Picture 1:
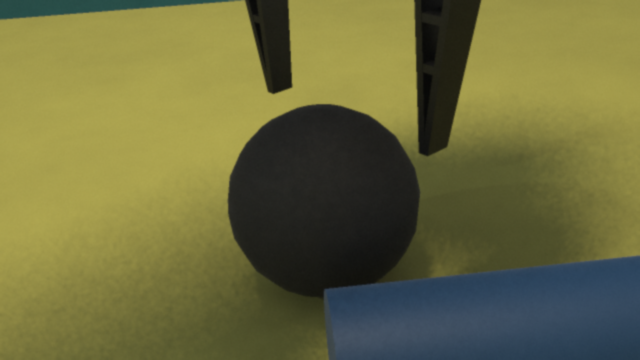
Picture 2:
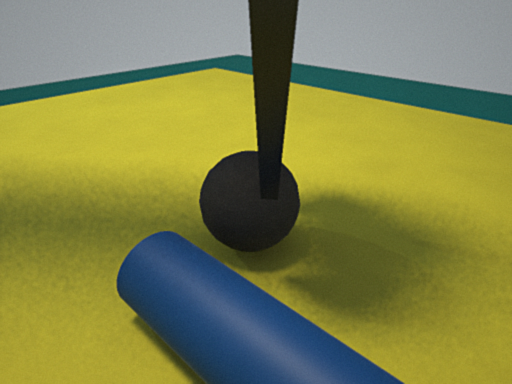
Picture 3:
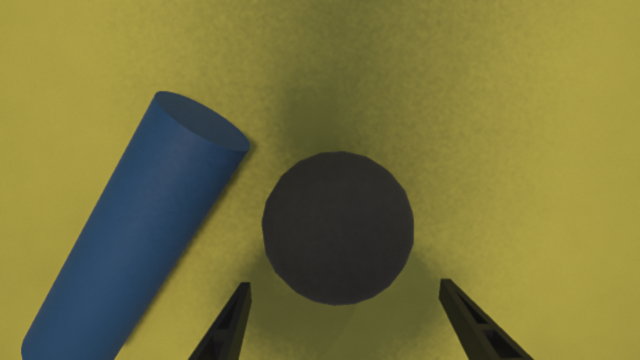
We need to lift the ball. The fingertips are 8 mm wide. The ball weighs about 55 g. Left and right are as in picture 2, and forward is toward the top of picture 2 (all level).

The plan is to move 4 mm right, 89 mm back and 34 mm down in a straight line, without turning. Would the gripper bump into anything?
Yes
